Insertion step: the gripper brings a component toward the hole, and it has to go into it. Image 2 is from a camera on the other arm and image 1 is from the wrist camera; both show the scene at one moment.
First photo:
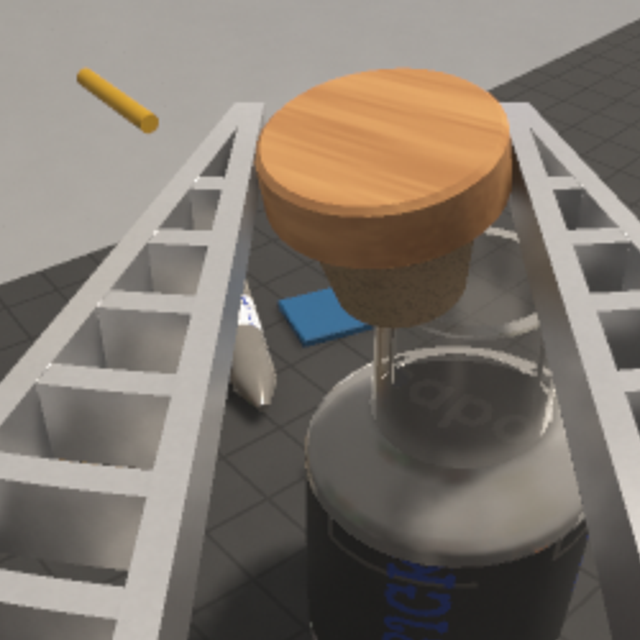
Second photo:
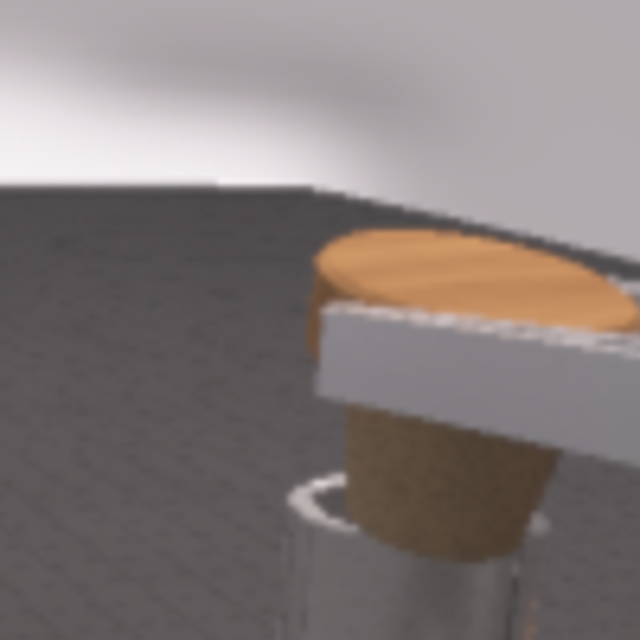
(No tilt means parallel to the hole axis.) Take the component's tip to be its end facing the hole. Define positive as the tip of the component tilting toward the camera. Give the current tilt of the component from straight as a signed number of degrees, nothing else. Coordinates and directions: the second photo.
-9
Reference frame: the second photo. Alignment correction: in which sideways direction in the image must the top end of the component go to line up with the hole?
Left
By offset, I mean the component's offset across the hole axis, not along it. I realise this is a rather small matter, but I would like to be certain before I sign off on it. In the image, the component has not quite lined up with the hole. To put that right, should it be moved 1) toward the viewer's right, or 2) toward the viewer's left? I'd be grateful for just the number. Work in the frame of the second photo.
2
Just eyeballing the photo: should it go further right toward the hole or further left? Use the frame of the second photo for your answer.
It should go further left.
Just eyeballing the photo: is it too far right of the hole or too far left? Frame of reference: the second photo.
It's too far right.
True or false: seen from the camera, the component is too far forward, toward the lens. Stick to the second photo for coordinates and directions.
True
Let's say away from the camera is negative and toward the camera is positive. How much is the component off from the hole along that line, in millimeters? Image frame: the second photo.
+12.9 mm
